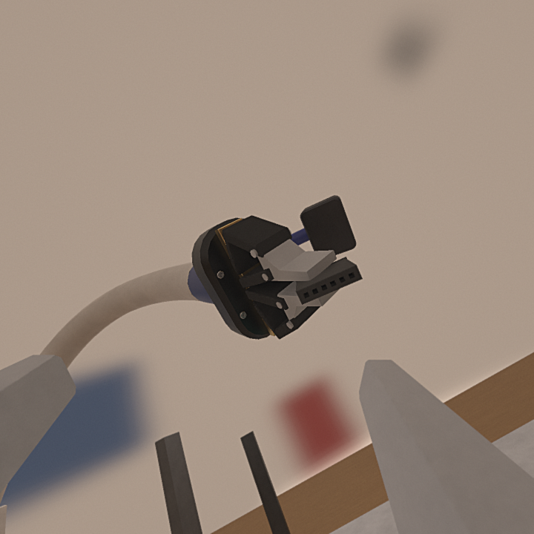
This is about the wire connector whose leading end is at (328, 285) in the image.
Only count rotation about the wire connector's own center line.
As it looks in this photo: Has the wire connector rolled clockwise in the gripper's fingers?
no

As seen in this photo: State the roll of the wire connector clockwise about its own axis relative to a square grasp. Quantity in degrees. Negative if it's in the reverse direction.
-1.7
